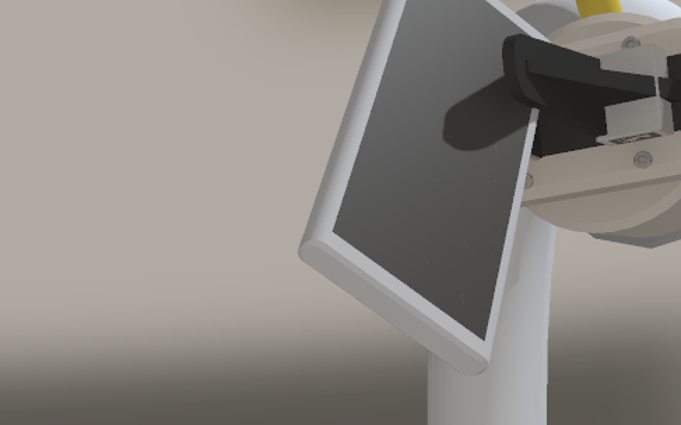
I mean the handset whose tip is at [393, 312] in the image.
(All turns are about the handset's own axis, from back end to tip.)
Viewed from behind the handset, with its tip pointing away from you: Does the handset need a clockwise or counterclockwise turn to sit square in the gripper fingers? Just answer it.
Counterclockwise

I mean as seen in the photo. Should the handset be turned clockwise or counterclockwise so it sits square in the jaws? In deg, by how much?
Clockwise, 29.4°

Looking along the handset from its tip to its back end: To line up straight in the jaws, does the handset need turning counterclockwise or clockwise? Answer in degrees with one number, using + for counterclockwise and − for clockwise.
-29.4
